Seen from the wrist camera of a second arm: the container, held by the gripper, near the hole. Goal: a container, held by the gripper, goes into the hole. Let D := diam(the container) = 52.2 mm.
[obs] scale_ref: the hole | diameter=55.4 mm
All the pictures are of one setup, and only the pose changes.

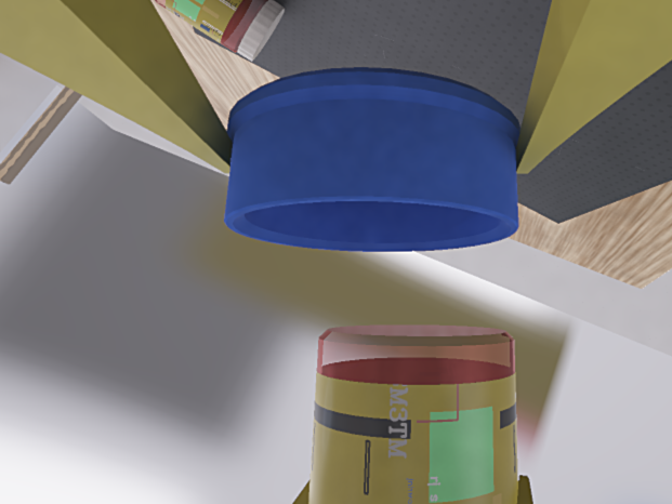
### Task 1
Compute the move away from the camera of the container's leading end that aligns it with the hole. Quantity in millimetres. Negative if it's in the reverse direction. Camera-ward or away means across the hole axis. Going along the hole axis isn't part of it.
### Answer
-31.9

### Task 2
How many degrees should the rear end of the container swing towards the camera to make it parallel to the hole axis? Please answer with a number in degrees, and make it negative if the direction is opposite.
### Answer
3

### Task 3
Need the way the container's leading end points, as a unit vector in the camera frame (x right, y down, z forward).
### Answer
[0.01, -0.97, 0.23]

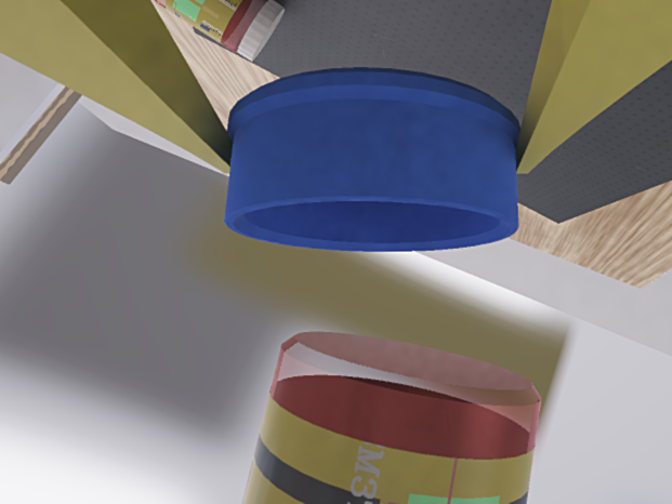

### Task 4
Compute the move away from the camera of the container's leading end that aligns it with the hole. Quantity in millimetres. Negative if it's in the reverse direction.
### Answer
2.9

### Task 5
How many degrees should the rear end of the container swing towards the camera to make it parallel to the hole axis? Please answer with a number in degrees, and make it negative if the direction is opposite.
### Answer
5

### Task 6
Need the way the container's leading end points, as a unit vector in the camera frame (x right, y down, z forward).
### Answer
[0.19, -0.96, 0.21]

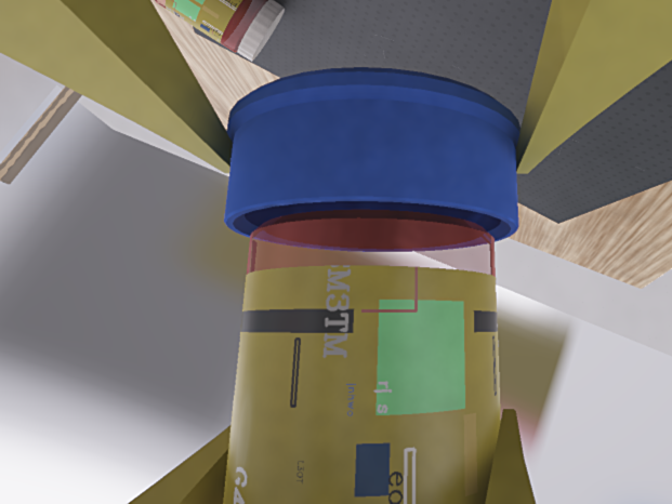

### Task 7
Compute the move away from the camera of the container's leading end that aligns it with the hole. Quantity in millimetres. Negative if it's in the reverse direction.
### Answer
0.0

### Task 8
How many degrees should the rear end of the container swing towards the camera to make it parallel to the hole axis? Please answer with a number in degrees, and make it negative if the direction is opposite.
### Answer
0

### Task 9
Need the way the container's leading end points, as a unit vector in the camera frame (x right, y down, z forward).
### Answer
[0.00, -0.96, 0.28]

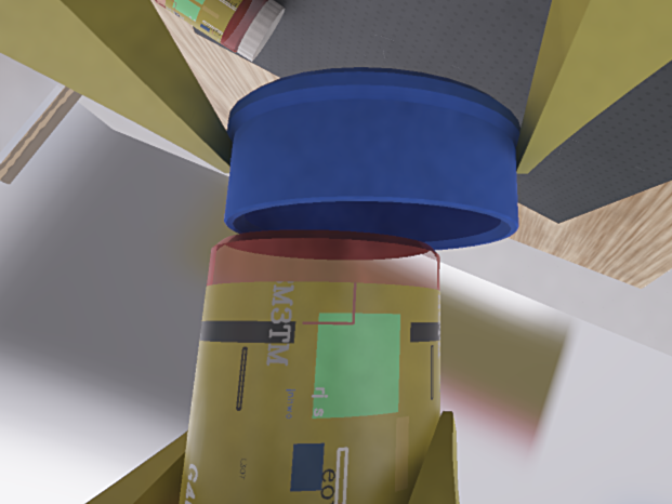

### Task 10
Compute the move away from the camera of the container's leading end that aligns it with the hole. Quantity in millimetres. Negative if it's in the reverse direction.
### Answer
-11.1

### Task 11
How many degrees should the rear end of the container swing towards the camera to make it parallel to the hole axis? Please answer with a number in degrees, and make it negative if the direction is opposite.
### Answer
0

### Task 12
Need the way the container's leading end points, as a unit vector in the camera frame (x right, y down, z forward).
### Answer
[0.01, -0.96, 0.28]

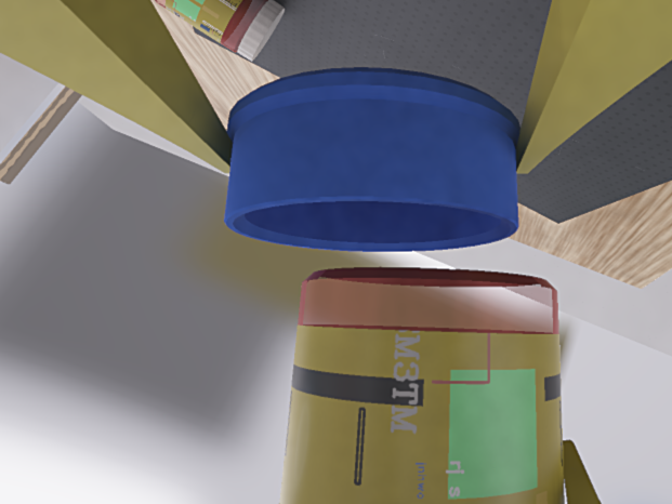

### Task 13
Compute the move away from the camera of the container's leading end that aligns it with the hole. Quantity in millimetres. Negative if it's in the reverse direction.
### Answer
3.7

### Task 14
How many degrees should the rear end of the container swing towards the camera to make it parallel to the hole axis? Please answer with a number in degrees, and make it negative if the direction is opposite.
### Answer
1

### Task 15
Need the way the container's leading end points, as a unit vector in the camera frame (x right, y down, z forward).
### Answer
[0.03, -0.96, 0.27]

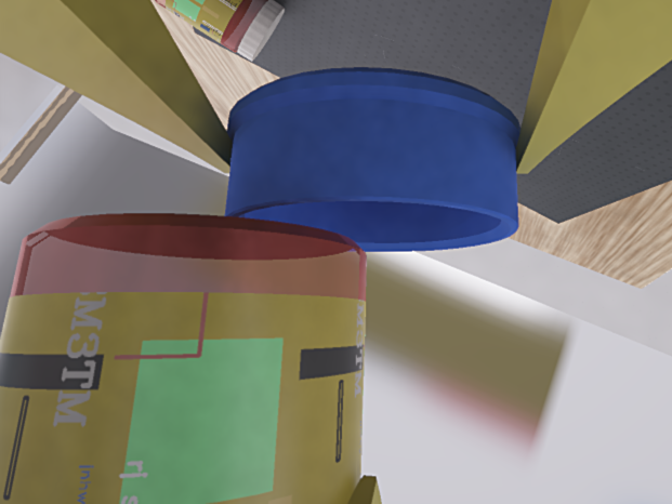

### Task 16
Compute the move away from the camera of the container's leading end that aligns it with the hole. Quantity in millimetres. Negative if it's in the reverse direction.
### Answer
17.0

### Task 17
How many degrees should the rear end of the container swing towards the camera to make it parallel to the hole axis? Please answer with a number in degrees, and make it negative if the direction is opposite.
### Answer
0

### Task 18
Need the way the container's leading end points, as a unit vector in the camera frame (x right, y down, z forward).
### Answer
[-0.01, -0.96, 0.28]

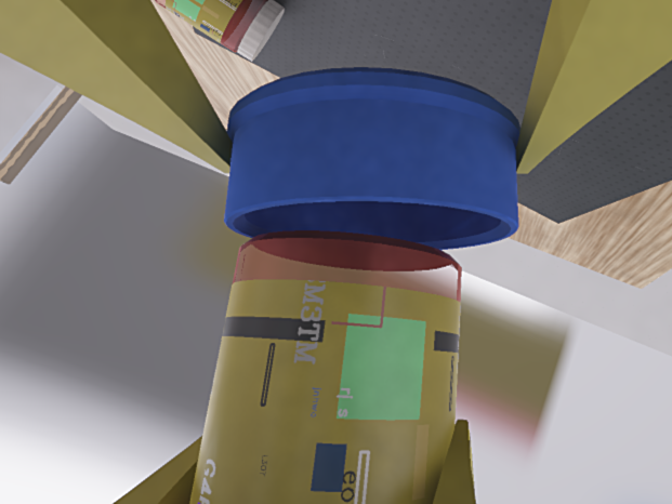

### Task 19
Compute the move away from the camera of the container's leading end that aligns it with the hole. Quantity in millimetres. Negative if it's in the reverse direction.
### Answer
-12.1

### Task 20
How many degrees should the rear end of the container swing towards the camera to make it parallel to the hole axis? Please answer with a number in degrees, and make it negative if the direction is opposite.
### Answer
-3

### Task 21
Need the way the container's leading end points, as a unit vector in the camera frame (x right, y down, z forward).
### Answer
[0.07, -0.94, 0.33]

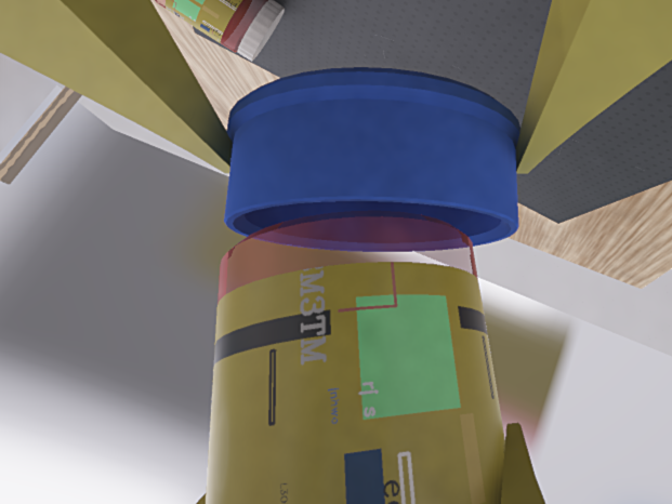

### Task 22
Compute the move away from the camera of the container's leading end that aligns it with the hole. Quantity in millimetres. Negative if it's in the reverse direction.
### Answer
1.1

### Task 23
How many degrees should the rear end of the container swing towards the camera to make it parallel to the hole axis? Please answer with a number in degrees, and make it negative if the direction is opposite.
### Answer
-11

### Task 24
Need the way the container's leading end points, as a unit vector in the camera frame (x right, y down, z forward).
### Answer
[-0.12, -0.89, 0.43]
